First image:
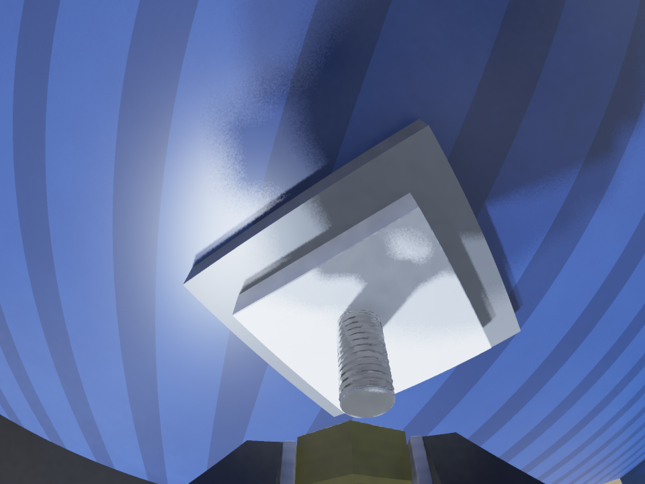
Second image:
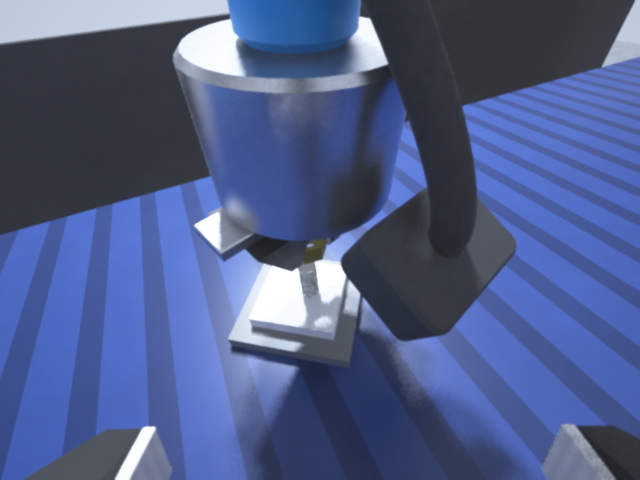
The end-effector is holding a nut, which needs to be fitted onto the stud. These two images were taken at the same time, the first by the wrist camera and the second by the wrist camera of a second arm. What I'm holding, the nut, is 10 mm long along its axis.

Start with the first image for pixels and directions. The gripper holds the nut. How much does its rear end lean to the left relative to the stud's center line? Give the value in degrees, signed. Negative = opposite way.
1
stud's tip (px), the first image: (367,404)
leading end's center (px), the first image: (351,447)
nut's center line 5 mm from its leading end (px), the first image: (352,470)
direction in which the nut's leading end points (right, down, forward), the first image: [0.02, -0.51, 0.86]
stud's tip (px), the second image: (306,266)
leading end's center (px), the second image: (309,251)
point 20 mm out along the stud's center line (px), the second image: (303,243)
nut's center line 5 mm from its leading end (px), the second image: (308,245)
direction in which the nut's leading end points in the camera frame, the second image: [0.06, 0.74, 0.67]
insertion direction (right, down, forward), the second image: [0.06, 0.73, 0.68]
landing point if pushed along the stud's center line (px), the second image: (310,262)
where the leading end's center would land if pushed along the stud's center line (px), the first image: (349,407)

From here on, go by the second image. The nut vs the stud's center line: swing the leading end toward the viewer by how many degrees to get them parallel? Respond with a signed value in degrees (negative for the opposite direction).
-1
